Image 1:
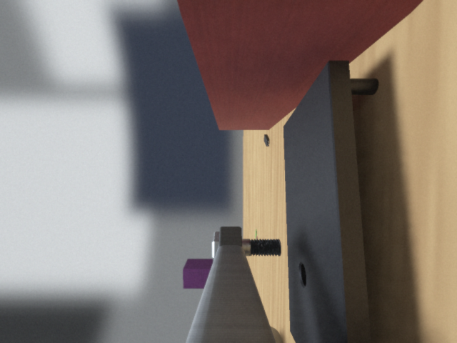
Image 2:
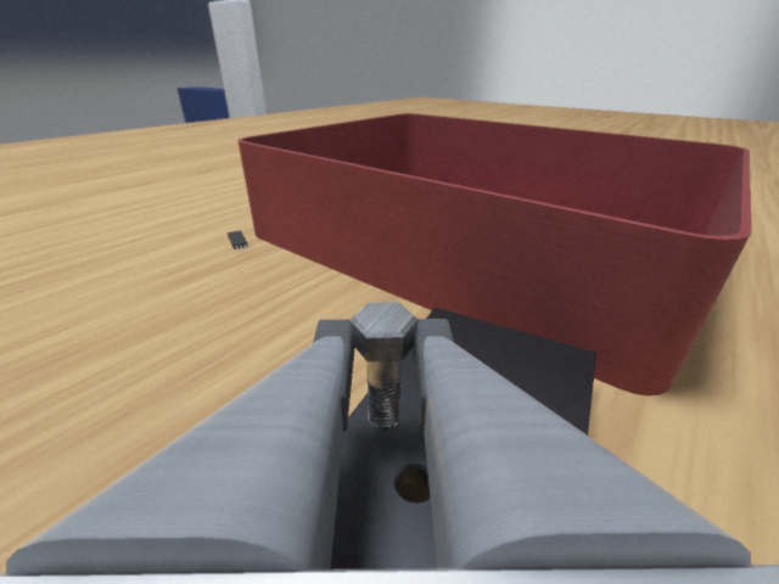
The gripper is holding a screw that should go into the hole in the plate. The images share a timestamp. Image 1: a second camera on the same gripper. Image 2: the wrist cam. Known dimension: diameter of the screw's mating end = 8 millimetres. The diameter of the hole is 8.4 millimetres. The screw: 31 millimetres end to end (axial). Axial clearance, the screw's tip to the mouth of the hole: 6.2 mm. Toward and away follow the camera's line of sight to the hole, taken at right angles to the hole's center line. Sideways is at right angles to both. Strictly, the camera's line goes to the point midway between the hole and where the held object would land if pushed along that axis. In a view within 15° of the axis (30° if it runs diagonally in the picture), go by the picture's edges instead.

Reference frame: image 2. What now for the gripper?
Shift the screw 8 mm right and 13 mm to the near side. Then slide it straight in.
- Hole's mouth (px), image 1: (302, 274)
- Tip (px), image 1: (279, 247)
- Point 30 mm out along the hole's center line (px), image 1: (228, 274)
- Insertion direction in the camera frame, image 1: [1.00, 0.00, -0.01]
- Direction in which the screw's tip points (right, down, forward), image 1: [1.00, 0.00, -0.01]
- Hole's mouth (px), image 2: (415, 482)
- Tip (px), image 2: (384, 417)
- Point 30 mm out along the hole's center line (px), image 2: (421, 387)
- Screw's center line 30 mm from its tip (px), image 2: (383, 319)
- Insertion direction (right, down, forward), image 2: [-0.01, 0.86, 0.52]
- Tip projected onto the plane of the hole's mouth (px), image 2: (384, 434)
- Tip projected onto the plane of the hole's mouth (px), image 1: (293, 247)
